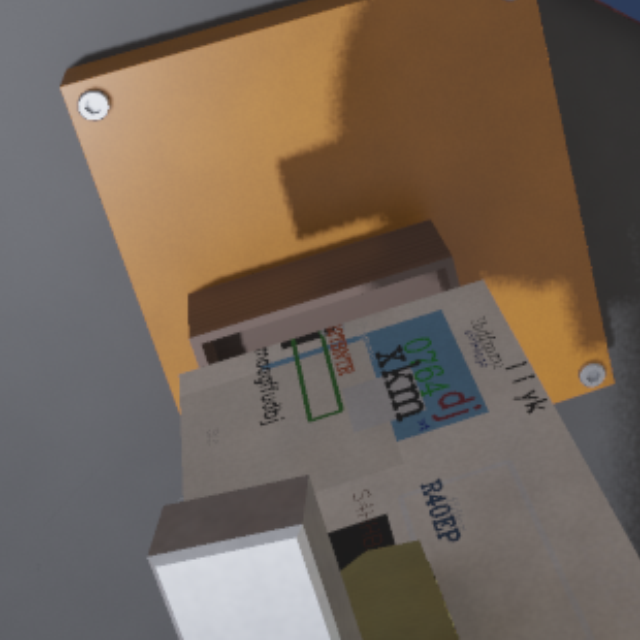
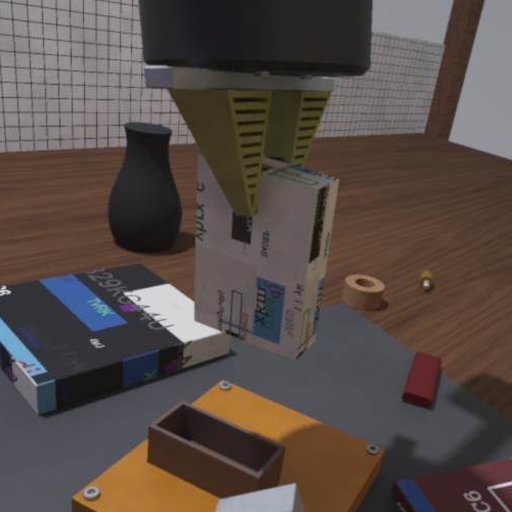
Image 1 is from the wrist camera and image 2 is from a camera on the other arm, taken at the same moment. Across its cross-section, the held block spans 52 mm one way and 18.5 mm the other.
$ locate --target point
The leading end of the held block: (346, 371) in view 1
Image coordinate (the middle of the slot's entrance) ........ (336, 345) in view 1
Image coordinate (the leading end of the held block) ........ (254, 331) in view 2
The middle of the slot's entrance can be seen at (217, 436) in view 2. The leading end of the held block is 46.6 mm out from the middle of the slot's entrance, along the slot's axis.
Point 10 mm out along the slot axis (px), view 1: (343, 368)
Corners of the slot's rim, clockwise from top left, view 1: (201, 343), (445, 267), (466, 347), (228, 423)
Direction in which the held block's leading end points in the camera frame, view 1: [-0.20, -0.37, 0.91]
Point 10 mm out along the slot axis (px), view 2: (219, 419)
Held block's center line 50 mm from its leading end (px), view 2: (263, 228)
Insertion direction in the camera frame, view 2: [-0.18, 0.88, 0.44]
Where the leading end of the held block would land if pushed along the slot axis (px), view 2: (243, 414)
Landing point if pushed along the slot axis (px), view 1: (313, 259)

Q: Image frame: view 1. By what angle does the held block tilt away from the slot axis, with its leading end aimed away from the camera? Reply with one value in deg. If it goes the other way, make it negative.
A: -4

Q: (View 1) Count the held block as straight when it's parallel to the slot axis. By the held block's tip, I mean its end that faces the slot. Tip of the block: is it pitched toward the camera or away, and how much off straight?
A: Toward, 4°

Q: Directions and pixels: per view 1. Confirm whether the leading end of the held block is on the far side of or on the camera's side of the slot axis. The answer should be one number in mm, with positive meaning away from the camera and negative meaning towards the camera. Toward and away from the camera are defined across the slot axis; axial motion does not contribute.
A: -20.8

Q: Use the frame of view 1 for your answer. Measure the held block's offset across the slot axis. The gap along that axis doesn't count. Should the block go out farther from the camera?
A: Yes
